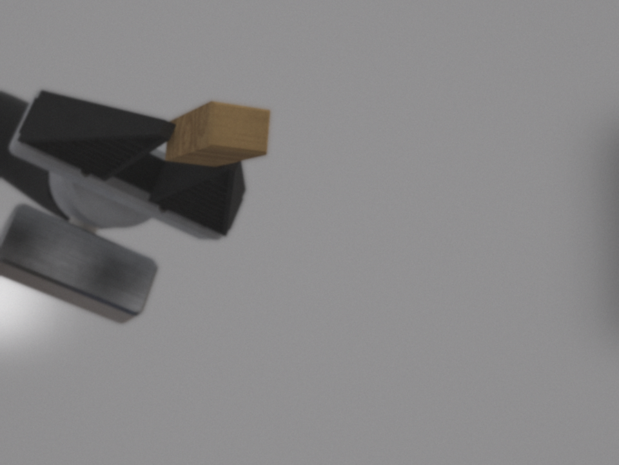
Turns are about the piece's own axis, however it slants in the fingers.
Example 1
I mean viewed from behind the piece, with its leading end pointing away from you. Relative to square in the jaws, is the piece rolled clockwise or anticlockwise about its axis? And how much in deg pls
19 deg clockwise
